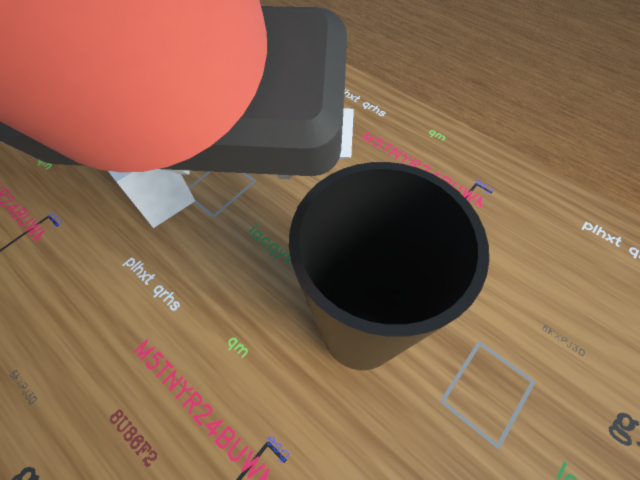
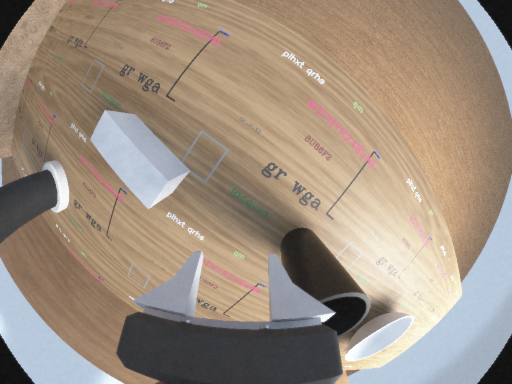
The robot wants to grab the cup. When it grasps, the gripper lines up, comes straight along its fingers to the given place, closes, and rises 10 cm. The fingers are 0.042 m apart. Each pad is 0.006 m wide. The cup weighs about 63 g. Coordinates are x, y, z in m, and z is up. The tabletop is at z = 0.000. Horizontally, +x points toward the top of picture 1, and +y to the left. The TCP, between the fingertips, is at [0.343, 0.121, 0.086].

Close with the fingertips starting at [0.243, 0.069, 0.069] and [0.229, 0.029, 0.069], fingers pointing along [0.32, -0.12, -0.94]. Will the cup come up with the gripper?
No
